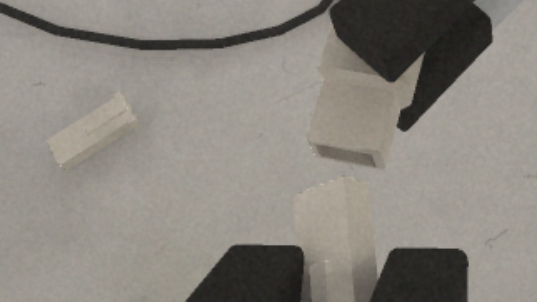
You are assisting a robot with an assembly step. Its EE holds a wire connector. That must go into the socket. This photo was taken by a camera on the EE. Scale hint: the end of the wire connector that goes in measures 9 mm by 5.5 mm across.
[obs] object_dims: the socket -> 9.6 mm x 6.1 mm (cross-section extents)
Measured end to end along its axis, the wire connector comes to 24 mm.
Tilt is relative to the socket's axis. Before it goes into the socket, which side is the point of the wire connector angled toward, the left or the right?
It's angled toward the left.
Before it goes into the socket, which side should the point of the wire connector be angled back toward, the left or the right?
It should be angled back toward the right.
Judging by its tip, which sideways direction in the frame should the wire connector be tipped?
Right
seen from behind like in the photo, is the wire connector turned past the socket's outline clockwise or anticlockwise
anticlockwise
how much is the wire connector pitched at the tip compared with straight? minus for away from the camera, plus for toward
-5°
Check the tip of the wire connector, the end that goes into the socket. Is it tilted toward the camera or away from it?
Away from it
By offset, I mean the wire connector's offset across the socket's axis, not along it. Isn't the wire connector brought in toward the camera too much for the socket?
Yes
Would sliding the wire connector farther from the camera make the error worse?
No
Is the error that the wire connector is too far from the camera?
No
